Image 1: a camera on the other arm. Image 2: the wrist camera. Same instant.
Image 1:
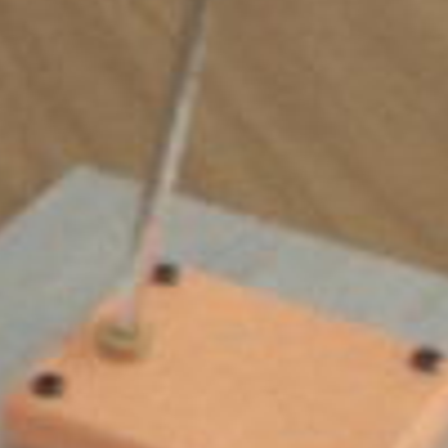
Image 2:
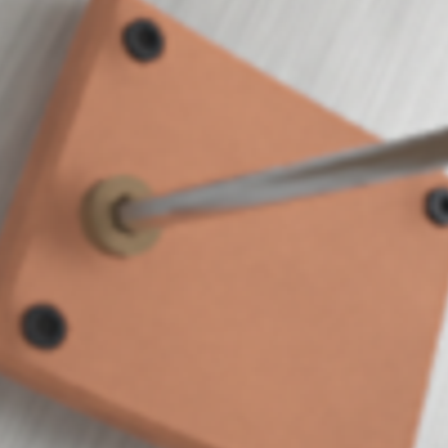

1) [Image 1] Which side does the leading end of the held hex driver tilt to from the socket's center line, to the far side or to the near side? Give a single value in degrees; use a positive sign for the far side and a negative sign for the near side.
1
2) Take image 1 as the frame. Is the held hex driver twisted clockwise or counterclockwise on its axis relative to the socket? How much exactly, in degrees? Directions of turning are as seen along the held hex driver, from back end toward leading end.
Unclear from this view: probably between 32° clockwise and 2° counterclockwise. A closer look or another angle would help.
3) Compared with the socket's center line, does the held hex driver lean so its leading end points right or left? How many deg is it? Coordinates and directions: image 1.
Left, 8°
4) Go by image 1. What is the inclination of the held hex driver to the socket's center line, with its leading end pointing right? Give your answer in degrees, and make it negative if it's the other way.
-8
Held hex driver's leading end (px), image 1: (125, 328)
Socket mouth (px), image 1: (124, 329)
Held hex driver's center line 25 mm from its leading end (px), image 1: (156, 192)
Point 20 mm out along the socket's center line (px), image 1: (130, 219)
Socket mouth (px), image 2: (128, 214)
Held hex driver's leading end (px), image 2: (131, 215)
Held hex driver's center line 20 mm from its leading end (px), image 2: (237, 194)
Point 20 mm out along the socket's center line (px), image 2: (212, 191)
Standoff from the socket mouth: 0.4 mm
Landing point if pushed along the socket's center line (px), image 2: (129, 216)
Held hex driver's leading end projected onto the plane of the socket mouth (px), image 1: (125, 330)
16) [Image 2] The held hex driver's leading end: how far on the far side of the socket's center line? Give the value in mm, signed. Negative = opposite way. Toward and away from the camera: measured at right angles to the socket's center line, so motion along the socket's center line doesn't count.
0.1
